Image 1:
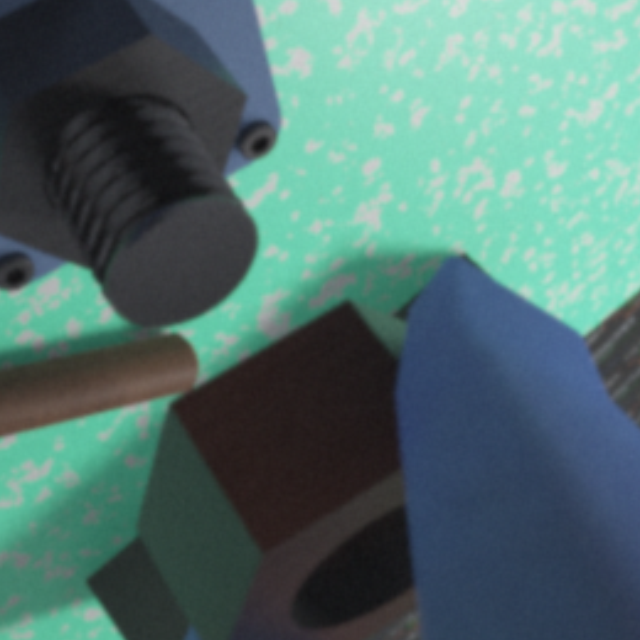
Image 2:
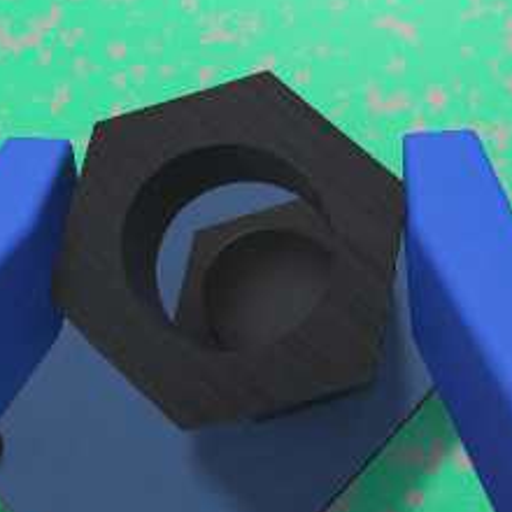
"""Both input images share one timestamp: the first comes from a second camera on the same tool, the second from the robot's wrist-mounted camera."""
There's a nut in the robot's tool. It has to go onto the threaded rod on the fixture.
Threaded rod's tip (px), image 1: [186, 269]
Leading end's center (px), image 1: [292, 431]
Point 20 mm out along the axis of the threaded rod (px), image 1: [271, 398]
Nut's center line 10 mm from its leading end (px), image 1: [345, 506]
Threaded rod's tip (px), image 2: [269, 294]
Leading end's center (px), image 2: [247, 270]
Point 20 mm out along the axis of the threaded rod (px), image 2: [252, 274]
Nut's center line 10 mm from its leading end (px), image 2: [235, 257]
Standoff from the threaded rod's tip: 2.47 cm
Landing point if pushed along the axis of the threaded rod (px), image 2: [269, 295]
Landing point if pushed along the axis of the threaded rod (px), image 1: [185, 269]
